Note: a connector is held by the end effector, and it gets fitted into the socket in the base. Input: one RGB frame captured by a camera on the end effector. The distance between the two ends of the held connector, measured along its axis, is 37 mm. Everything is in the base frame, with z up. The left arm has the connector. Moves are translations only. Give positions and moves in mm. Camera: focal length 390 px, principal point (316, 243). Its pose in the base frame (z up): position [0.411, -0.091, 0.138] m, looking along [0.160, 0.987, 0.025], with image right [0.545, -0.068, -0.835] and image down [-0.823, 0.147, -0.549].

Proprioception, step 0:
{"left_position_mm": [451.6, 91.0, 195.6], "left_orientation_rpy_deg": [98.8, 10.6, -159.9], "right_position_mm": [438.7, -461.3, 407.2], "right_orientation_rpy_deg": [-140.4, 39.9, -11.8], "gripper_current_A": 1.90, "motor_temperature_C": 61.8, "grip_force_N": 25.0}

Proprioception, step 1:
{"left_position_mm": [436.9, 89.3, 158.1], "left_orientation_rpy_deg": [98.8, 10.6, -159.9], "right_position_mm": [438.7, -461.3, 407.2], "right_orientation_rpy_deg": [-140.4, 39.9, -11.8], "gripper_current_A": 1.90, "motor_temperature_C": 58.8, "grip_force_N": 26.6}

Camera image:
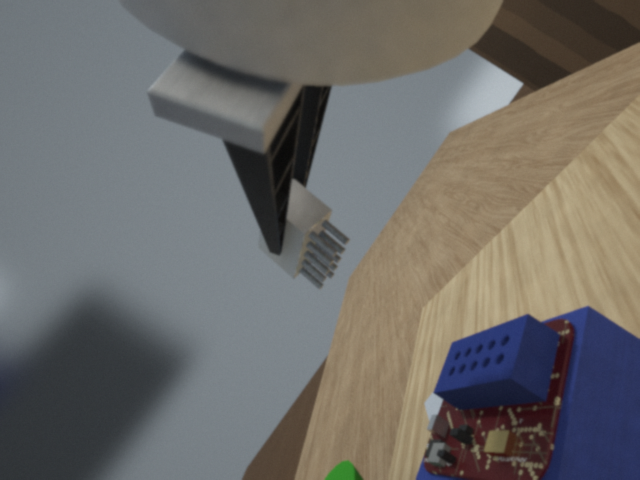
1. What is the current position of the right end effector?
[438.7, -461.3, 407.2]
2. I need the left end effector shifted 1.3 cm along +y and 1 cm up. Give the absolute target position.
[436.9, 102.3, 168.1]
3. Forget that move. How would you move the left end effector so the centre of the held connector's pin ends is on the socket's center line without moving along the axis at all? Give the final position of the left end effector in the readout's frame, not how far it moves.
[436.9, 81.7, 158.1]
